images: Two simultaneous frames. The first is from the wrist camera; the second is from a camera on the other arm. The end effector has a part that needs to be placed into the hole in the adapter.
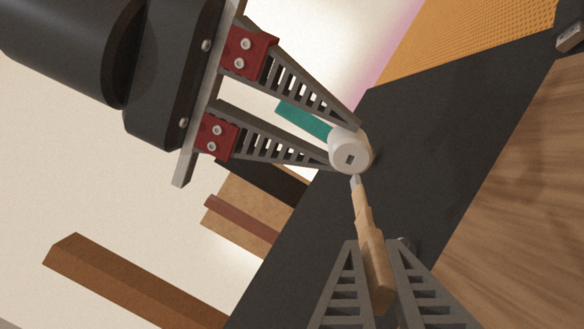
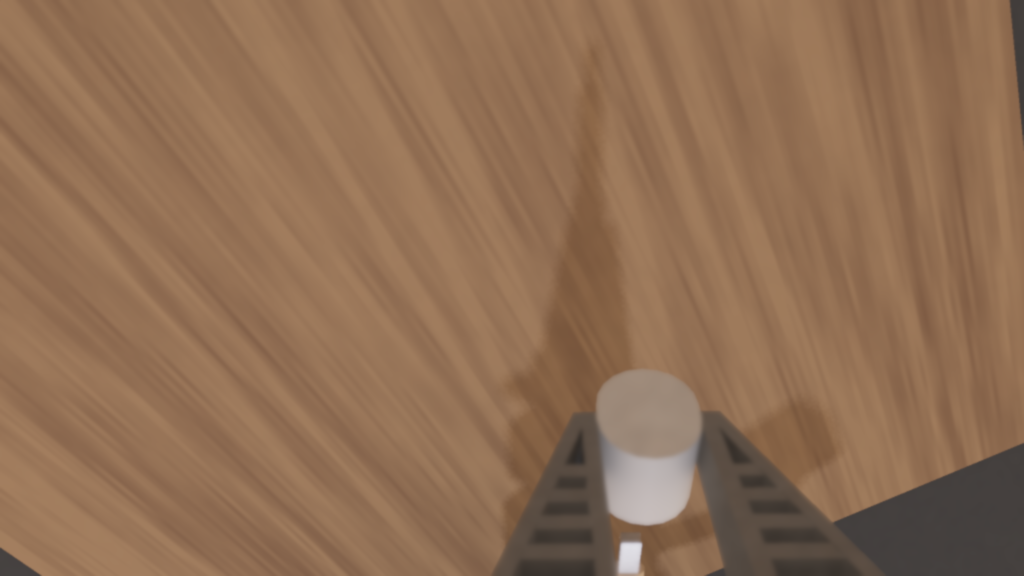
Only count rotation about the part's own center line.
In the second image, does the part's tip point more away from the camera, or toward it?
toward
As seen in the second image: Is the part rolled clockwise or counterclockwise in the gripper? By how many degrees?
23° counterclockwise
